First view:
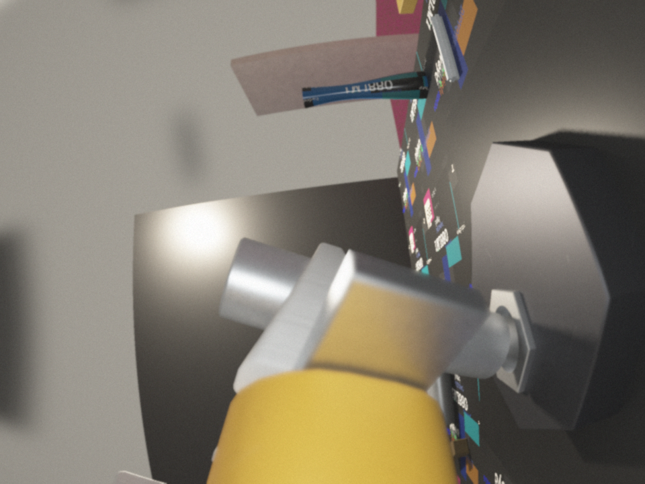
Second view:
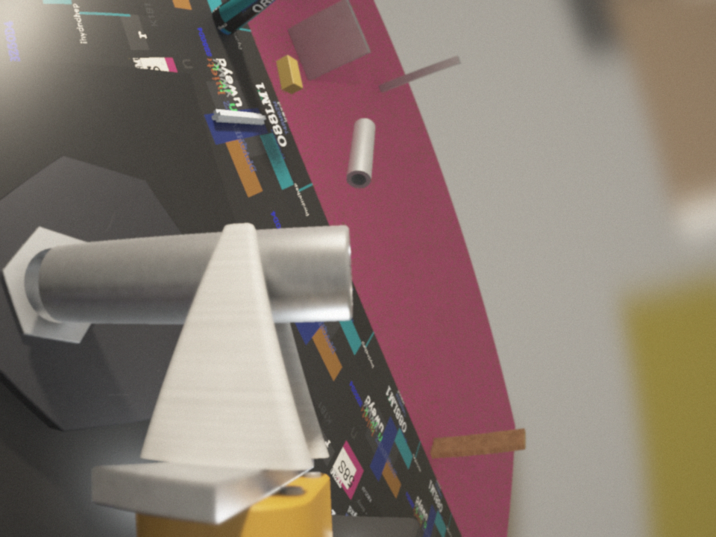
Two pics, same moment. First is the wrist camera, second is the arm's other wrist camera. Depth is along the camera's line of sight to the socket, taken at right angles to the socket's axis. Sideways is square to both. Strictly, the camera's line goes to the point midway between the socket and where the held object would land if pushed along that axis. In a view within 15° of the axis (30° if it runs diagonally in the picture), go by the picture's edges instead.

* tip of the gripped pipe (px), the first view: (487, 345)
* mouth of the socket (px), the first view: (504, 339)
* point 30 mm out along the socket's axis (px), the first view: (433, 351)
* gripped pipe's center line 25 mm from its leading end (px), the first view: (435, 333)
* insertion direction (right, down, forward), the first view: [0.99, -0.11, -0.08]
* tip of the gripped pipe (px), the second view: (63, 283)
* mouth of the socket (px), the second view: (57, 284)
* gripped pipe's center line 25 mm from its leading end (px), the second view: (118, 281)
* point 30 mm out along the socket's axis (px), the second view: (89, 265)
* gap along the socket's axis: 0.81 cm
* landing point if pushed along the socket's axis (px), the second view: (56, 288)
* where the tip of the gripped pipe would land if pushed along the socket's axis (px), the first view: (505, 342)
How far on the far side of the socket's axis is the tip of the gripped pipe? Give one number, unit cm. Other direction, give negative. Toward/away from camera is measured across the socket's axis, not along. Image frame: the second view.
-0.12
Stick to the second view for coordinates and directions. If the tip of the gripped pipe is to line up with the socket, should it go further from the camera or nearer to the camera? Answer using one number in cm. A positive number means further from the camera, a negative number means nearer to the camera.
0.12
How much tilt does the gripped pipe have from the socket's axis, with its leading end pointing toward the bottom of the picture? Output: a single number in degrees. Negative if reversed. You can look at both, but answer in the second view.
-20
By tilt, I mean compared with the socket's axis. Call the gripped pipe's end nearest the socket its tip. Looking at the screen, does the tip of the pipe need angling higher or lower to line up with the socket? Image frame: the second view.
Lower
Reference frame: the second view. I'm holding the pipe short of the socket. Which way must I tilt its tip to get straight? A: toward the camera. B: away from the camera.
B
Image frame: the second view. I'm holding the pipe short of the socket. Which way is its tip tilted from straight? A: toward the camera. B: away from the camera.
A
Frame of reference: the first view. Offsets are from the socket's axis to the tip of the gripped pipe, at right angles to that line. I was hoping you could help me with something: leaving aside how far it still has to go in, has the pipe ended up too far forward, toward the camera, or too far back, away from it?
forward
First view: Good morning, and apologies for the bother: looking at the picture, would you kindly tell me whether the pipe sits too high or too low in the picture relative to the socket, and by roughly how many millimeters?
Too low, by 1.2 mm
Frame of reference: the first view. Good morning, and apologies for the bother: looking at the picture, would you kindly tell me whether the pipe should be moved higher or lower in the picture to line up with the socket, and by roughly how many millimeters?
Higher, by 1.2 mm
